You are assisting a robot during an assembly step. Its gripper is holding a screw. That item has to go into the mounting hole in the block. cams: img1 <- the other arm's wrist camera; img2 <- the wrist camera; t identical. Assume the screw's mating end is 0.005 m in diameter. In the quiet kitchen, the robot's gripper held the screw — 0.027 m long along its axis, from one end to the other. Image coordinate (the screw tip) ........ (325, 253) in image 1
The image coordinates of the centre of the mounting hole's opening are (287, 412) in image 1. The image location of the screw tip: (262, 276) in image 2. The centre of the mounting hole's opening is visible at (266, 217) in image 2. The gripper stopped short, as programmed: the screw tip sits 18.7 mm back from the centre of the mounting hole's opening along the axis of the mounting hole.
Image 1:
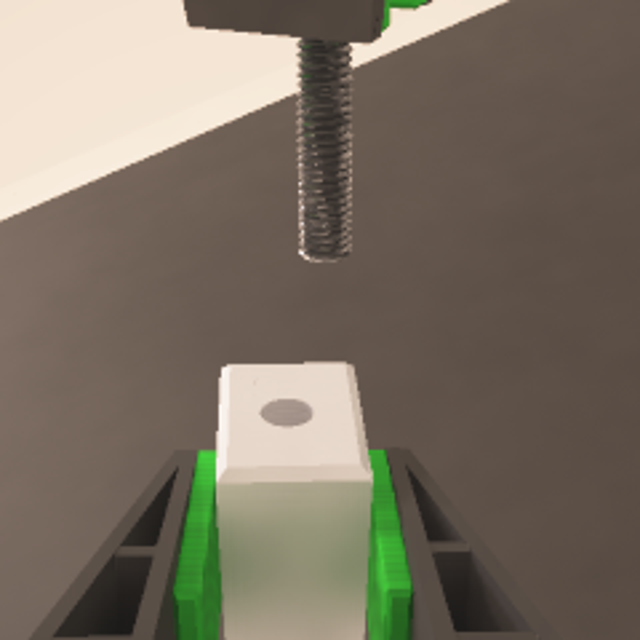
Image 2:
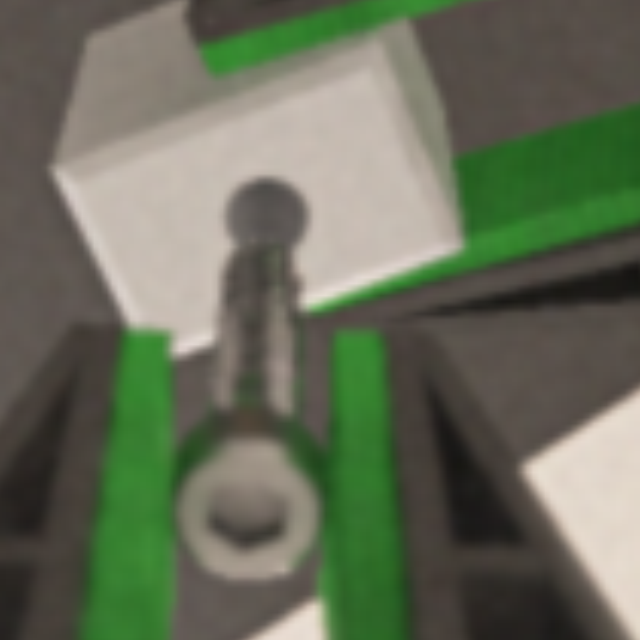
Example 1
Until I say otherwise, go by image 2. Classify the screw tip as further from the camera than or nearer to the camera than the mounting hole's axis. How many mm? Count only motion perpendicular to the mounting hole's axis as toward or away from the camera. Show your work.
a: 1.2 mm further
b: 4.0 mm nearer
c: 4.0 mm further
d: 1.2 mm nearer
Image 2: tip at (262, 276), mounting hole at (266, 217)
Image 1: tip at (325, 253), mounting hole at (287, 412)
Let g be the gap along the axis, d the offset away from image 2's camera, and s the offset to the right in image 2
s ≈ -0.1 mm
In image 2 it looks 3.4 mm out along the axis: 0.38 g + 0.92 d = 3.4
In image 1 it looks 15.1 mm out along the axis: 0.85 g + 0.21 d - 0.48 s = 15.1
Solving: g = 18.7 mm, d = -4.0 mm
=> b
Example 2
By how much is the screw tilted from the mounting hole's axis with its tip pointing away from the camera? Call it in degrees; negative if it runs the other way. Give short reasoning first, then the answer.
Tip at (262, 276)
20 mm back along its center line: (252, 444)
If it were straight, that would be at (255, 436)
The difference has a component of 7.9 px further from the camera
At about 17.35 px/mm, that's 7.9 / 17.35 = 0.5 mm
Its rear end leans asin(0.5 / 20) = 1° that way, so its tip points nearer to the camera
=> -1
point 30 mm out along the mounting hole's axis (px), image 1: (284, 127)
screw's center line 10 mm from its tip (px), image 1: (324, 147)
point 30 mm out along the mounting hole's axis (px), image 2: (258, 427)
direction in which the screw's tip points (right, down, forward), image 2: [-0.01, -0.48, 0.88]
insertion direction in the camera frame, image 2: [-0.01, -0.46, 0.89]
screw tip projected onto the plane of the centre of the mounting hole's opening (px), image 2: (267, 160)
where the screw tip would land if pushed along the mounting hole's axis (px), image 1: (322, 419)
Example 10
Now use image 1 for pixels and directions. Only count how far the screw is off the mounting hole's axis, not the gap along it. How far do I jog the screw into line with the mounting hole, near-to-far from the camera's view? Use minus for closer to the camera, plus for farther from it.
+1.4 mm
